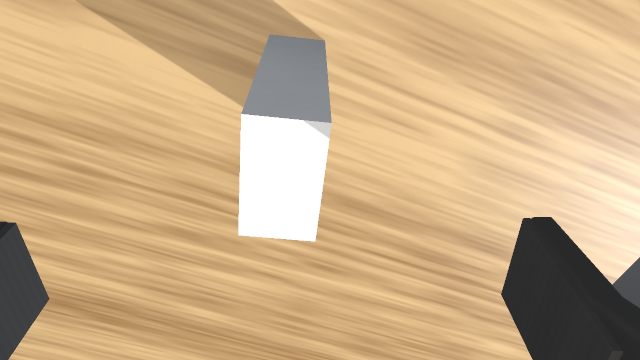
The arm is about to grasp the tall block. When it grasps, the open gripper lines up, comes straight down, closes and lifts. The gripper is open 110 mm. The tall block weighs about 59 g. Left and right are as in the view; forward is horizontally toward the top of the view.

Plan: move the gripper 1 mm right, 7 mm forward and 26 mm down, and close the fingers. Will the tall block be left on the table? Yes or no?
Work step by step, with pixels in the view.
Open fingertips: (82, 177) and (486, 174)
Their height above the table: 76 mm
Way in: clear.
The fingers overlap it by 4 mm from their tips.
Width at the pads: 24 mm
Once gripped, the pads press on it head-on.
Weight: about 59 g
Center of mass: (288, 121), 0 mm horizontally from the middle of where it's gripped
The pads can hold that.
Answer: No
